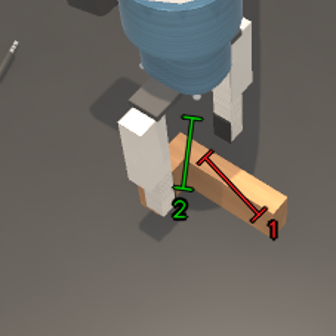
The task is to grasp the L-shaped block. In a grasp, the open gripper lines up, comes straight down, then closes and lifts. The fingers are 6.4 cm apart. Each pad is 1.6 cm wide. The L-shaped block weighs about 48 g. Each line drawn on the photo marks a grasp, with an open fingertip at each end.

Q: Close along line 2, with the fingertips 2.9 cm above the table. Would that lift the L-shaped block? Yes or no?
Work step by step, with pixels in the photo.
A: Open fingertips: [183, 188] and [192, 118]
Way in: clear.
The fingers overlap it by 0.6 cm from their tips.
Width at the pads: 3.1 cm
Once gripped, the pads press on it about 15° from head-on.
Weight: about 48 g
Center of mass: [209, 184], 2.5 cm horizontally from the middle of where it's gripped
The pads can hold that.
Answer: Yes
